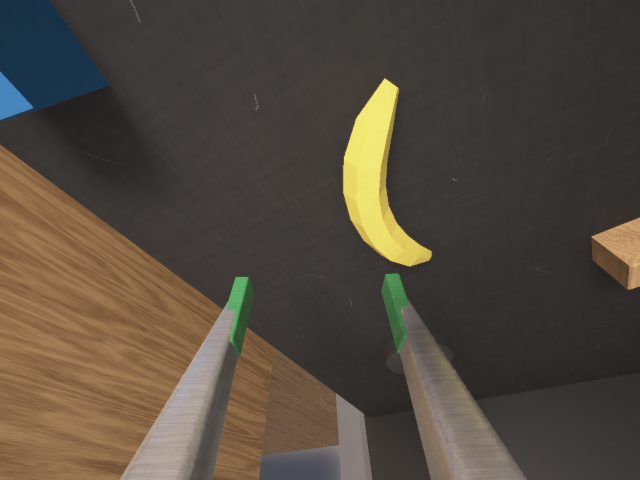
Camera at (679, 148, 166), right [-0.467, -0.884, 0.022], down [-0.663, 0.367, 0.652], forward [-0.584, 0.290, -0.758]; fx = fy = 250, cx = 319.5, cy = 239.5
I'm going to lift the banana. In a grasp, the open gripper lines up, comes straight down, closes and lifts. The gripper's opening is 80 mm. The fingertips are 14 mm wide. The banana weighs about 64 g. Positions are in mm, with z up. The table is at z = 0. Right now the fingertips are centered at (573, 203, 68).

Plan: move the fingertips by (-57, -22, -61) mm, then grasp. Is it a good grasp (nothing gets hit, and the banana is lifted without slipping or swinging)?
No.
